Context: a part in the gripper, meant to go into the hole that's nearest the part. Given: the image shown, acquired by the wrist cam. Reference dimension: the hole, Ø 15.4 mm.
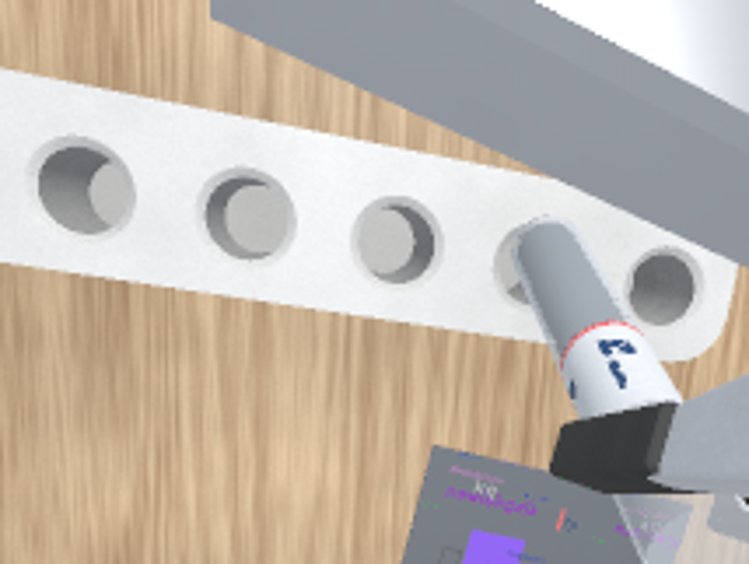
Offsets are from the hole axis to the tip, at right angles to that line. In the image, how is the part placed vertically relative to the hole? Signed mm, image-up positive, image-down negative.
+4 mm
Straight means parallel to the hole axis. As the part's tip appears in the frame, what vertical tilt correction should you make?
Tip tilted down
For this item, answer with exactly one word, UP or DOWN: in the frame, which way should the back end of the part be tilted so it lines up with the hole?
UP
